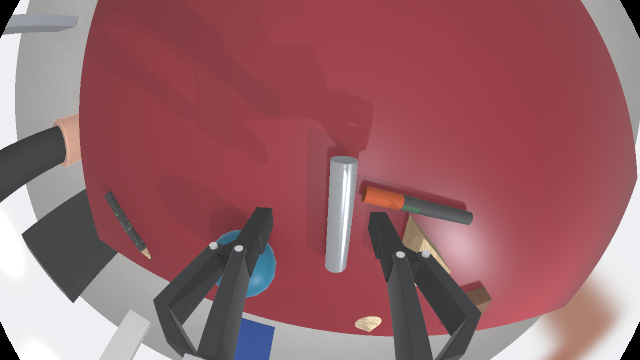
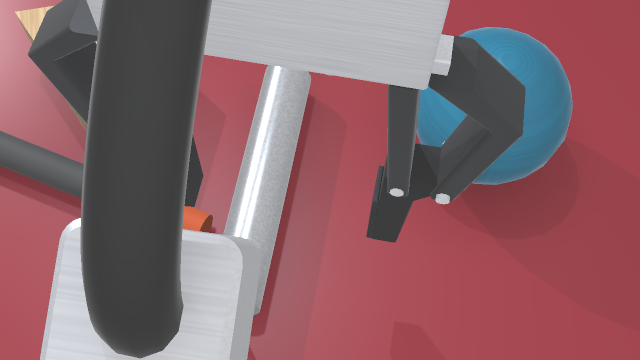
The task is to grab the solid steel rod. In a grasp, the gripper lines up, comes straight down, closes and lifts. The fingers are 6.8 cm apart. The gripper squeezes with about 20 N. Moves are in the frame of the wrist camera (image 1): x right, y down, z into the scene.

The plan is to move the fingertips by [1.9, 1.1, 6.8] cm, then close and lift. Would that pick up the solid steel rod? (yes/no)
yes

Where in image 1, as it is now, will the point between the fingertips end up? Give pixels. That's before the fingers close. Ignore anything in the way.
[339, 217]
